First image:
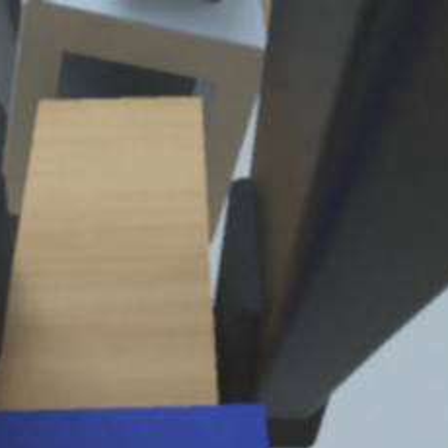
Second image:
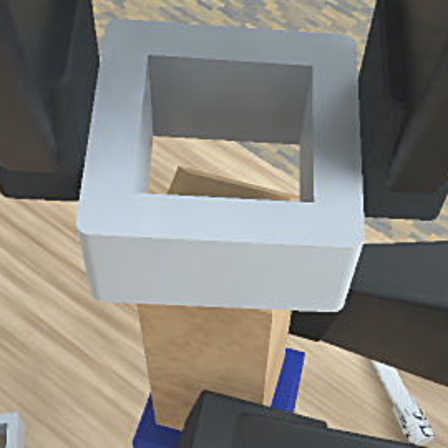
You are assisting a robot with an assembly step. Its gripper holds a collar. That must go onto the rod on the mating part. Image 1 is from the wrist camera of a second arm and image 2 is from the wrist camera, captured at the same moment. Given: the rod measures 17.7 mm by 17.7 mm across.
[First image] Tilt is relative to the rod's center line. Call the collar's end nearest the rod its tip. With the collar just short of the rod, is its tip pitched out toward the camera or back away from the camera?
Back away from the camera

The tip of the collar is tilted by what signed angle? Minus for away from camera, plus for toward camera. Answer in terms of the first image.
-2°

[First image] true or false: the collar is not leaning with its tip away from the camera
false
